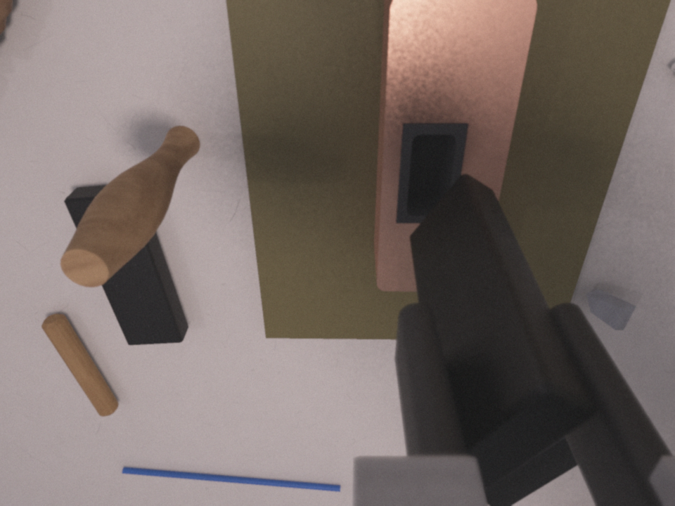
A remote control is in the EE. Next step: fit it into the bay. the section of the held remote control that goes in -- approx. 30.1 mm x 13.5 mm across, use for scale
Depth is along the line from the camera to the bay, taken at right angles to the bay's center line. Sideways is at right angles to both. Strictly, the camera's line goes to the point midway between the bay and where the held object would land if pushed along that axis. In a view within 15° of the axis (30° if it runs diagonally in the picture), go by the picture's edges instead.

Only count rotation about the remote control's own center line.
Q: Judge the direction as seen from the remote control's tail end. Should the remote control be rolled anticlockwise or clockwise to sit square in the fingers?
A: Anticlockwise

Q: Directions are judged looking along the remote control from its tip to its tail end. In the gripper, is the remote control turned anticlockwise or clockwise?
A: Anticlockwise

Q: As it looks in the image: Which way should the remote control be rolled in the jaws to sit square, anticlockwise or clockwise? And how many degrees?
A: 32 degrees anticlockwise

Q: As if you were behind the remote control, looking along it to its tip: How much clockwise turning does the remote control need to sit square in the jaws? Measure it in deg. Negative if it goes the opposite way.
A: -32

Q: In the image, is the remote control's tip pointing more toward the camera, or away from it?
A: Away
